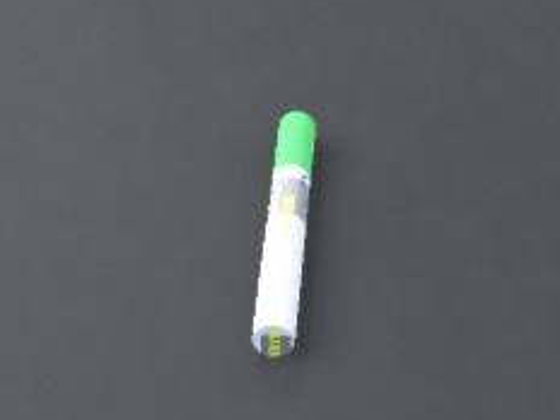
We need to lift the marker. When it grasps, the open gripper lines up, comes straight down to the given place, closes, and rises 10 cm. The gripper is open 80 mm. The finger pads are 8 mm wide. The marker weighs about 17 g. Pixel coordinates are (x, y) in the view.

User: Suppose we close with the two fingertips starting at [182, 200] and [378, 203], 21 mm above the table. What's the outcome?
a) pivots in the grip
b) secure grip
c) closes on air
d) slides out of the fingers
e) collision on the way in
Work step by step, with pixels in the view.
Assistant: Way in: clear.
Between the pads: nothing. They close 5 mm short of it.
Answer: c
